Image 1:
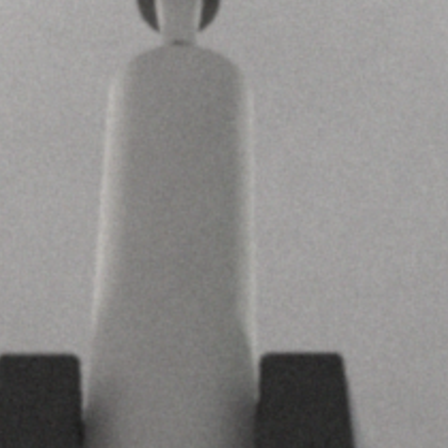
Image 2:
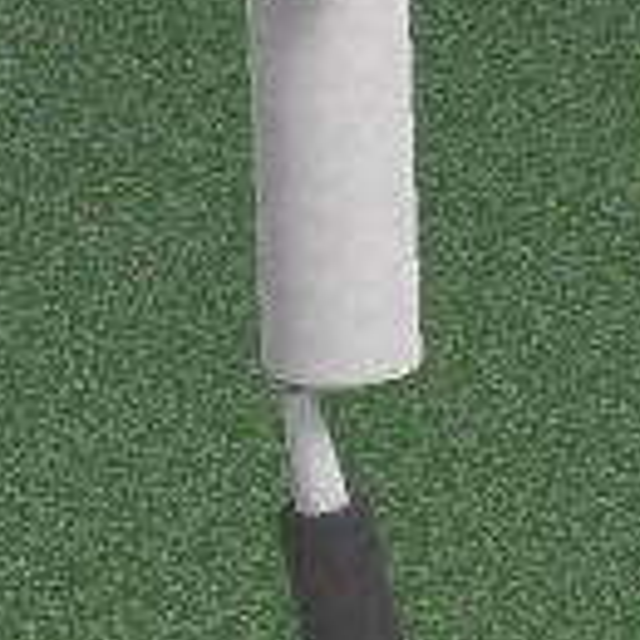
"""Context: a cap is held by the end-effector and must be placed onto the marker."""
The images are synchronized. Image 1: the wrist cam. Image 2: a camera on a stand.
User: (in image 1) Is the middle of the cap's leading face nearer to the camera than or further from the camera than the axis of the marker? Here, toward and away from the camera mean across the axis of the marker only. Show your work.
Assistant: Image 1: leading end at (180, 100), marker at (179, 53)
Image 2: leading end at (341, 365), marker at (297, 389)
Let g be the gap along the axis, d the offset away from image 1's camera, and s the offset to the right in image 1
s ≈ 0.1 mm
In image 1 it looks 4.5 mm out along the axis: 0.49 g + 0.87 d = 4.5
In image 2 it looks 1.3 mm out along the axis: 0.97 g + 0.01 d + 0.26 s = 1.3
Solving: g = 1.3 mm, d = 4.5 mm
So: further
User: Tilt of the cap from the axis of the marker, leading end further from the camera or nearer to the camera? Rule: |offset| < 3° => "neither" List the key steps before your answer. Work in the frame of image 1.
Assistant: Leading end at (180, 100)
30 mm back along its center line: (173, 328)
If it were straight, that would be at (183, 287)
The difference has a component of 44.4 px further from the camera
At about 8.95 px/mm, that's 44.4 / 8.95 = 5.0 mm
Its rear end leans asin(5.0 / 30) = 10° that way, so its leading end points nearer to the camera
So: nearer
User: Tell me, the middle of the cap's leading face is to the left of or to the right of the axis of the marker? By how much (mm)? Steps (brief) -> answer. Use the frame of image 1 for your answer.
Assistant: Leading end at (180, 100), marker at (179, 53)
Gap along the axis ≈ 1.3 mm
Pushed straight on, it lands at (180, 93)
Its miss has a component of 0.6 px to the right
Scale that way ≈ 10.0 px/mm
Offset = 0.6 / 10.0 = 0.1 mm
So: 0.1 mm right
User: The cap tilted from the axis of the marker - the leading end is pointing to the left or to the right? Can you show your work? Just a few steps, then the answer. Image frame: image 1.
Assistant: Leading end at (180, 100)
30 mm back along its center line: (173, 328)
If it were straight, that would be at (183, 287)
The difference has a component of 10.6 px to the left
At about 11.5 px/mm, that's 10.6 / 11.5 = 0.9 mm
Its rear end leans asin(0.9 / 30) = 2° that way, so its leading end points to the right
So: right
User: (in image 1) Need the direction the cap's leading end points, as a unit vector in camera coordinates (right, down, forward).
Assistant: [0.02, -0.81, 0.58]
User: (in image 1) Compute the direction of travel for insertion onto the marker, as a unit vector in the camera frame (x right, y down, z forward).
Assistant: [0.00, -0.70, 0.71]
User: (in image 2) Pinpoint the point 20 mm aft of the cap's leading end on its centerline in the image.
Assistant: (333, 151)
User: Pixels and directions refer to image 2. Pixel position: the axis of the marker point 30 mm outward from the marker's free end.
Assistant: (228, 73)
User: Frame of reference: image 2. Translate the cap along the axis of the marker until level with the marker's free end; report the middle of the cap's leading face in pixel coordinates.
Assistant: (344, 379)
